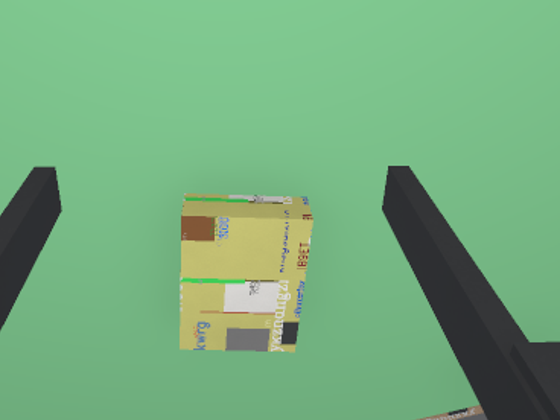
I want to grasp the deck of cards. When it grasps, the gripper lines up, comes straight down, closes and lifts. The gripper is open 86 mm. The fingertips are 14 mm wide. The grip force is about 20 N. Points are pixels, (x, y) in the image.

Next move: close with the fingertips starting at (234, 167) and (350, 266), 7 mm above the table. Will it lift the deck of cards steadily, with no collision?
No.
